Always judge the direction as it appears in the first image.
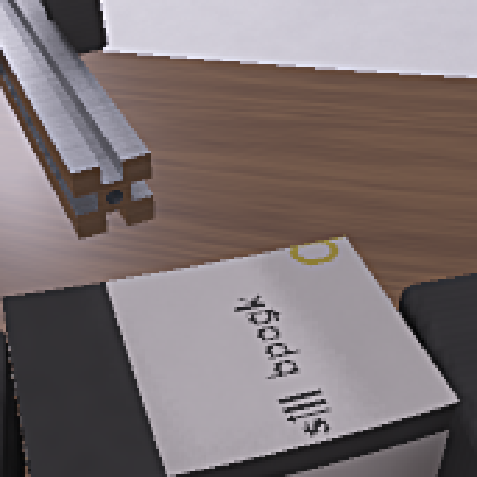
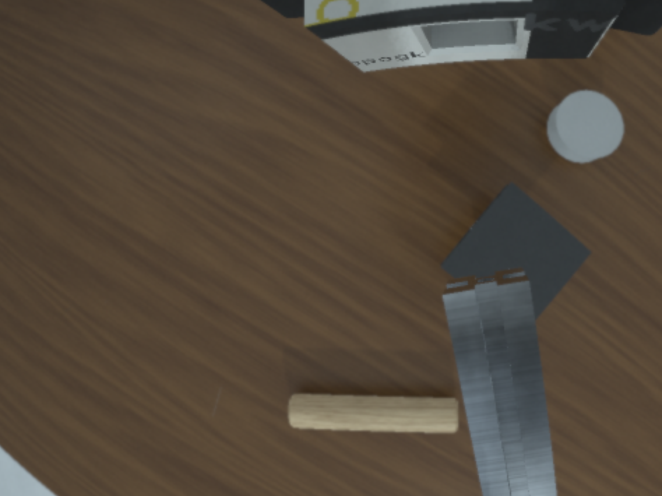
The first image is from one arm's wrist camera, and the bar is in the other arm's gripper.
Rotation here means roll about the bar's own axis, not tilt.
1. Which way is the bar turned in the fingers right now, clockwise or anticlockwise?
Clockwise

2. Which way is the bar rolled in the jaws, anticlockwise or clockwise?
Clockwise
